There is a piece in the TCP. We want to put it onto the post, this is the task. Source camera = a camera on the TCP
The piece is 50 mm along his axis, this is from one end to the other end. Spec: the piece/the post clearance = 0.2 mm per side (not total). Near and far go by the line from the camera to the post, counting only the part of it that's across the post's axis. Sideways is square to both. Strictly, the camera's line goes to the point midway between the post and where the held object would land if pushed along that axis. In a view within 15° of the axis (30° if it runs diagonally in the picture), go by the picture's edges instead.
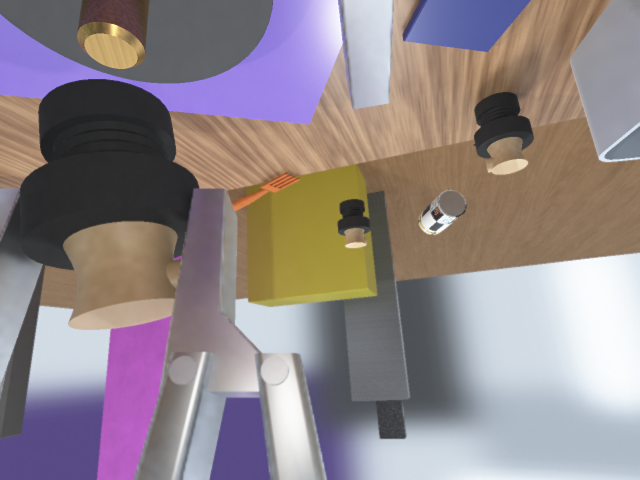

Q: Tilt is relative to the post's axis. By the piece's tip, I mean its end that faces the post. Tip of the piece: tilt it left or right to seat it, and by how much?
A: Right by 9°
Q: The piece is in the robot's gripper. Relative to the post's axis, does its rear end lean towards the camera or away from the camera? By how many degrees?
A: Towards, 7°
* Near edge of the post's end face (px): [113, 35]
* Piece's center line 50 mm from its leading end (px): [132, 314]
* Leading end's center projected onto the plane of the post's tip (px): [119, 26]
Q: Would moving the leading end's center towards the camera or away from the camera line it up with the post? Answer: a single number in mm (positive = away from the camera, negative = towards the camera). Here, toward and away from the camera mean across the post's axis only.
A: 10.9
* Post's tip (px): [111, 52]
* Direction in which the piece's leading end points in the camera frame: [-0.26, -0.92, 0.30]
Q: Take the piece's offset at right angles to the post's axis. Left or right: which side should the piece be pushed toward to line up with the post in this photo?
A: left
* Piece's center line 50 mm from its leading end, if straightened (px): [88, 322]
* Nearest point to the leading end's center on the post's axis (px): [101, 140]
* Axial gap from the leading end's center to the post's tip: 29.5 mm
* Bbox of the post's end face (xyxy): [84, 33, 137, 68]
